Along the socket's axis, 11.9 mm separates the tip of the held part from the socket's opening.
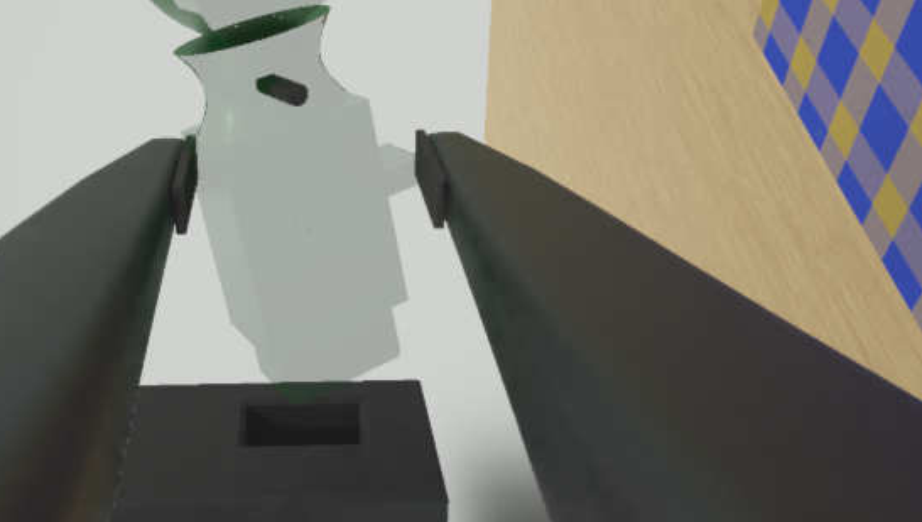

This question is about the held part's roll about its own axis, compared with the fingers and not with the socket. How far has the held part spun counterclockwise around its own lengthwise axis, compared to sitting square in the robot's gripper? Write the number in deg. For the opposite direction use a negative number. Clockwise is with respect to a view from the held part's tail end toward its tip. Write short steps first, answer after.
Across its tip, its midline runs from (280, 391) to (380, 343)
Square in the fingers, that would run from (274, 377) to (388, 356)
So it's rolled about 26° counterclockwise
So: +26
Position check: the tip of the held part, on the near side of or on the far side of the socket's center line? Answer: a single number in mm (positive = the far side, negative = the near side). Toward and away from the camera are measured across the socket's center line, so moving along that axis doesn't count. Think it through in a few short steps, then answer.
Tip at (331, 366), socket at (303, 420)
Gap along the axis ≈ 11.9 mm
Pushed straight in, it lands at (331, 443)
Its miss has a component of 23.5 px to the near side
Scale that way ≈ 4.39 px/mm
Offset = 23.5 / 4.39 = 5.4 mm
So: -5.4
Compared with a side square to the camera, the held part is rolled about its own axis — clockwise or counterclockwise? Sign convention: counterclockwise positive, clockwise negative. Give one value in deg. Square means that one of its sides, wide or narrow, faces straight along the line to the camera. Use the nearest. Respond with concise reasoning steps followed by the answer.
Across its tip, its midline runs from (280, 391) to (380, 343)
Square to the camera, that would run from (274, 380) to (387, 353)
So it's rolled about 22° counterclockwise
So: +22
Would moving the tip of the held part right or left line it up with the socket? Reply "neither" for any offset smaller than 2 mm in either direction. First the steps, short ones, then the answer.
Tip at (331, 366), socket at (303, 420)
Gap along the axis ≈ 11.9 mm
Pushed straight in, it lands at (331, 443)
Its miss has a component of 27.6 px right
Scale that way ≈ 7.34 px/mm
Offset = 27.6 / 7.34 = 3.8 mm
So: Left
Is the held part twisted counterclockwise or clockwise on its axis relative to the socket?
Counterclockwise
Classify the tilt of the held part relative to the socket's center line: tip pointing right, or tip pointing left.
Right
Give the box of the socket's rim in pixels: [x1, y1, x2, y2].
[243, 398, 365, 443]
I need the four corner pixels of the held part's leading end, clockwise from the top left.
(265, 376), (362, 330), (398, 357), (295, 406)
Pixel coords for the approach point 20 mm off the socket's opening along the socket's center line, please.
(301, 291)
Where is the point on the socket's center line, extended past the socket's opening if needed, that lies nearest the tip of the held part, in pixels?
(302, 345)
